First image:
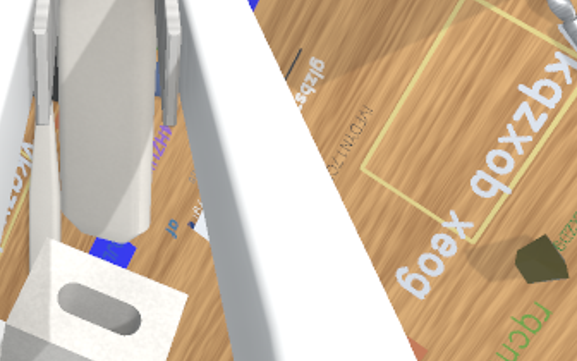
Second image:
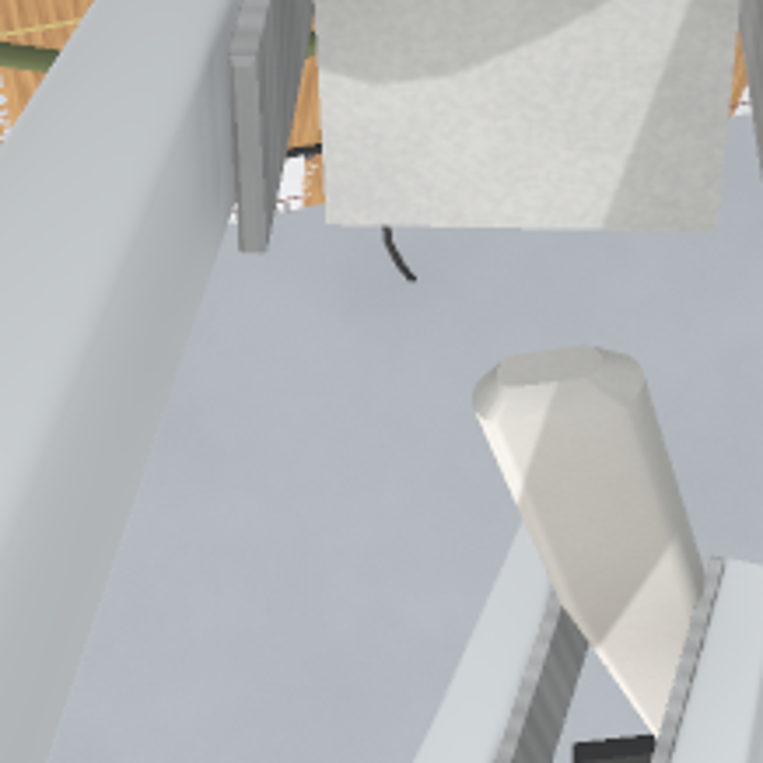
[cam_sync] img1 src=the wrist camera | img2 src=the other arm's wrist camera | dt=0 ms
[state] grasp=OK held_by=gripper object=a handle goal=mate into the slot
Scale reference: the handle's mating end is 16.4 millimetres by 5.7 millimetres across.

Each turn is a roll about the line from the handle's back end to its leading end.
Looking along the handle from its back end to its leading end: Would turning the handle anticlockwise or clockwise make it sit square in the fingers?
anticlockwise
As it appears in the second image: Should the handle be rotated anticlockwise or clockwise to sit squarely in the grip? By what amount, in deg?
clockwise, 20.6 degrees
